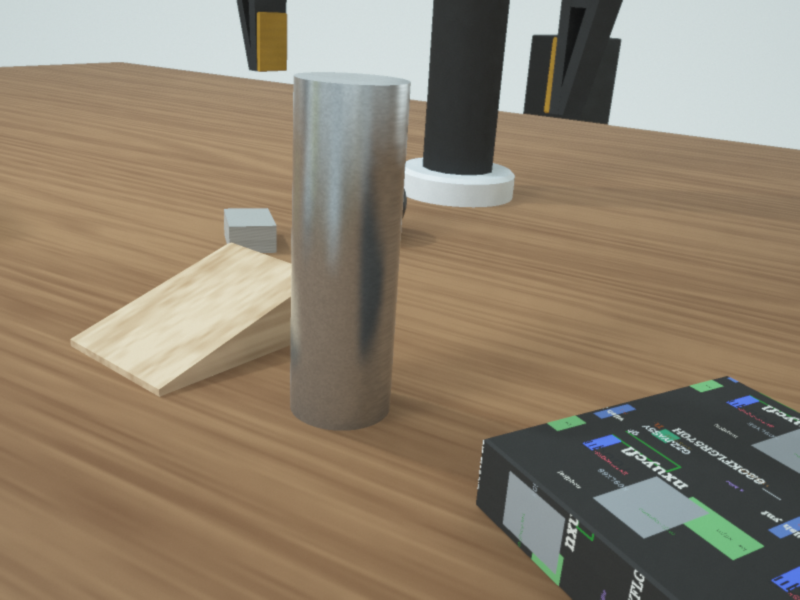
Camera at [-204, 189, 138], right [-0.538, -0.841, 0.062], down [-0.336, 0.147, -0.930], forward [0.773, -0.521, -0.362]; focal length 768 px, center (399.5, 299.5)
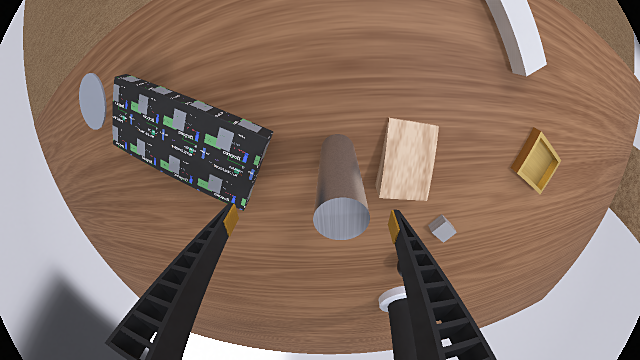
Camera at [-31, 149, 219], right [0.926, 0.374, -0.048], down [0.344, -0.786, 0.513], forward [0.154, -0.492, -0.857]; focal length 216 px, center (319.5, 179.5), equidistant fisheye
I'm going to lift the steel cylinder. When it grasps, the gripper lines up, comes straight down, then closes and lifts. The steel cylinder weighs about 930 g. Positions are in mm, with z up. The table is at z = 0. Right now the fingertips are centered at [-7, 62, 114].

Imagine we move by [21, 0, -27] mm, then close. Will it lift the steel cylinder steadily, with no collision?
Yes

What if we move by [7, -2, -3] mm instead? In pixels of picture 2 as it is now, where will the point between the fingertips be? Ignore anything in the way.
[320, 218]

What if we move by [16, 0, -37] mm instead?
[334, 192]
